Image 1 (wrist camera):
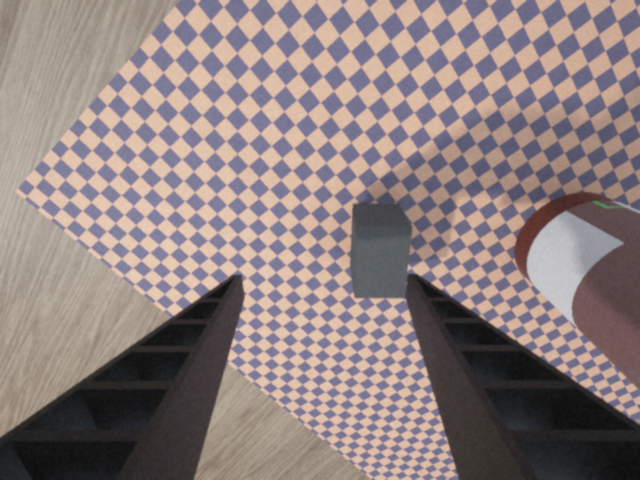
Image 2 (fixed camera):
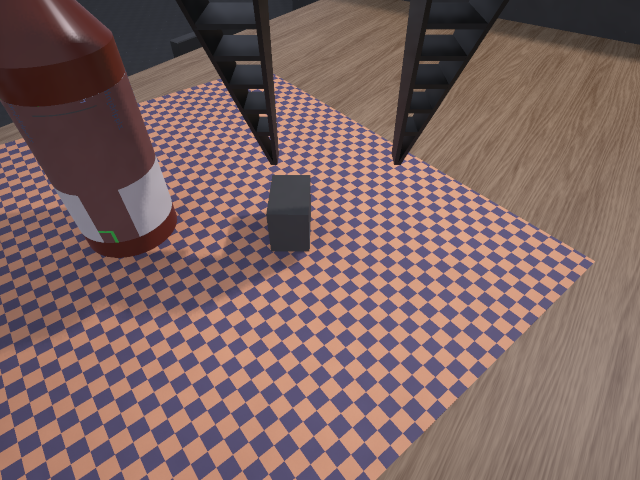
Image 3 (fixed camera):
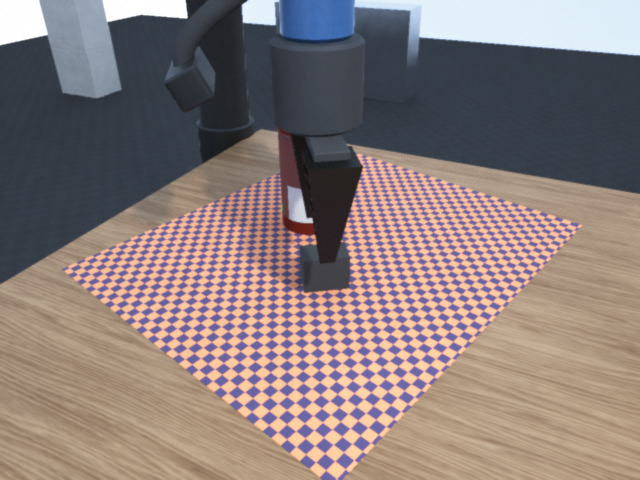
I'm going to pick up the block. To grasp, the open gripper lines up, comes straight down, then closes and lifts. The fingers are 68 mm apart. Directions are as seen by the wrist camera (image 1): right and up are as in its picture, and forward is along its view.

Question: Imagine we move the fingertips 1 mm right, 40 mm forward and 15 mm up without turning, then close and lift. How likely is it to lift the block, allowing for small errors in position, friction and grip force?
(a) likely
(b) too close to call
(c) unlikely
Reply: c

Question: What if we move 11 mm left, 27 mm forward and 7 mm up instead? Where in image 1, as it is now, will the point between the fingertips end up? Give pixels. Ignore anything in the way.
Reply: [301, 264]

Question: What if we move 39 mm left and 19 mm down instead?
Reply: [230, 331]

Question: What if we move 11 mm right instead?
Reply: [349, 285]
